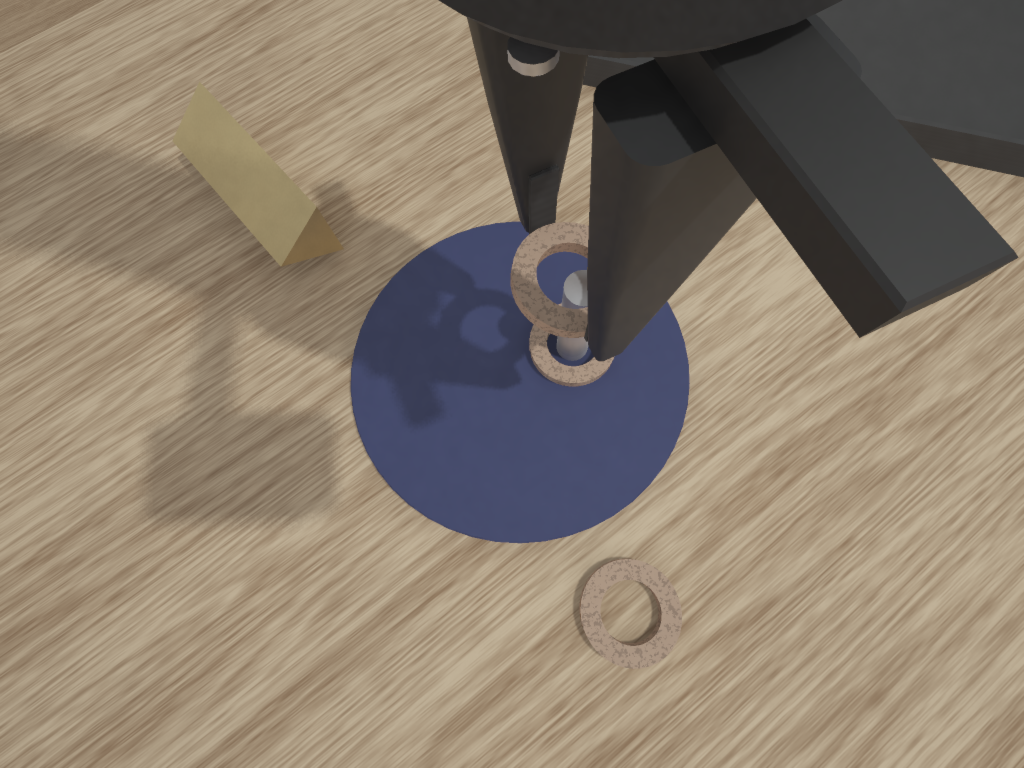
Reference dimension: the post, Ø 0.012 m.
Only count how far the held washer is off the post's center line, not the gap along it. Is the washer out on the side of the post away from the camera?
No
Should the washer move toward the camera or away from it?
away
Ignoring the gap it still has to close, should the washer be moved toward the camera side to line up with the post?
No
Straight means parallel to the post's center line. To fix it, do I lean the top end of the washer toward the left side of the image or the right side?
Left side
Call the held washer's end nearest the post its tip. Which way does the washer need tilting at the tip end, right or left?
Right
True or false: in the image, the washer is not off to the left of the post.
False
